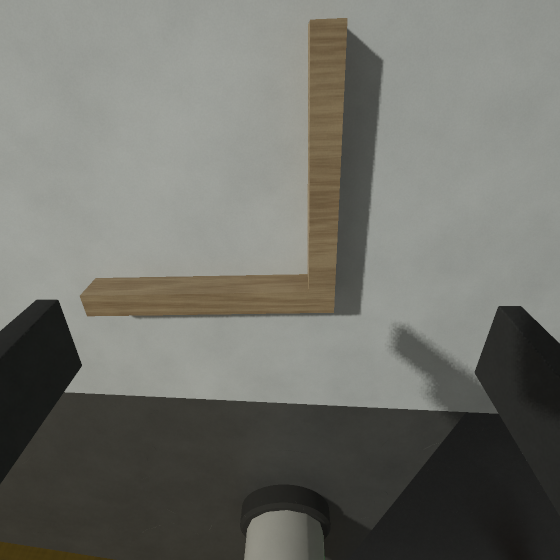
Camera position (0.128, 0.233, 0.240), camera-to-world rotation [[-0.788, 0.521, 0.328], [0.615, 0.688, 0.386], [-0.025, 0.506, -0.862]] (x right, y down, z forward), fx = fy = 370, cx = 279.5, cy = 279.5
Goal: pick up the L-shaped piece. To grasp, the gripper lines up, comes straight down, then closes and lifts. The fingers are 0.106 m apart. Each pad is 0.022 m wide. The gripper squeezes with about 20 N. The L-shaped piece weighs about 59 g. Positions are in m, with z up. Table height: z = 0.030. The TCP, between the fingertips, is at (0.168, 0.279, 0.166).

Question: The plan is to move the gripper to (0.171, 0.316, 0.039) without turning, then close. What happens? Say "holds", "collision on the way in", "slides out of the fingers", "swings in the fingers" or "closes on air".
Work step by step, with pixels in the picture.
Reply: Open fingertips: (229, 241) and (408, 243)
Their height above the table: 0.009 m
Way in: clear.
The fingers overlap it by 0.013 m from their tips.
Width at the pads: 0.015 m
Once gripped, the pads press on it head-on.
Weight: about 59 g
Center of mass: (257, 244), 0.038 m horizontally from the middle of where it's gripped
The pads can hold that.
Answer: holds

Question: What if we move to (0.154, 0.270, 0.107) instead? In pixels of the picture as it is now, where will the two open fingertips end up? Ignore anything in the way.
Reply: (154, 202) and (440, 205)

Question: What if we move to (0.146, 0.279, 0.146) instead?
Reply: (152, 255) and (529, 260)

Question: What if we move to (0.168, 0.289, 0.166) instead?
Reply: (100, 357) and (500, 364)
